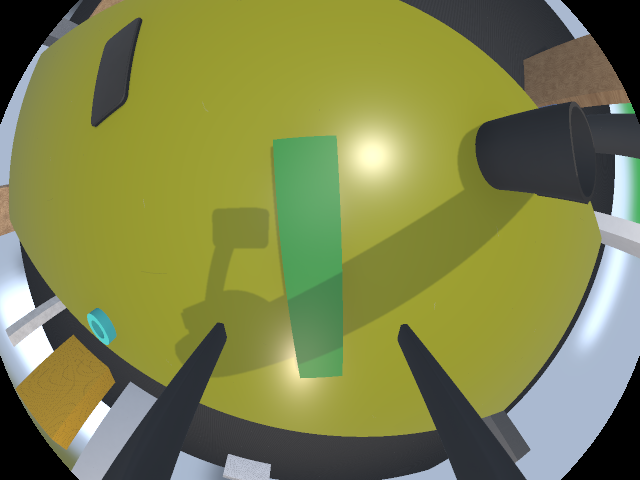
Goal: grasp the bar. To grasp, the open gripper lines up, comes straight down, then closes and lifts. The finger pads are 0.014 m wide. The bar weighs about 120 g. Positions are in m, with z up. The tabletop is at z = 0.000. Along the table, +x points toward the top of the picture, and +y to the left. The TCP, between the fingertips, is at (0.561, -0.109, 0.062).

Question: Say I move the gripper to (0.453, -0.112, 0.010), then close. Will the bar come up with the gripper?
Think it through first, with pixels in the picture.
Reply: Open fingertips: (268, 377) and (366, 377)
Their height above the table: 0.010 m
Way in: clear.
Between the pads: nothing. They close 0.002 m to the side of it.
Answer: No
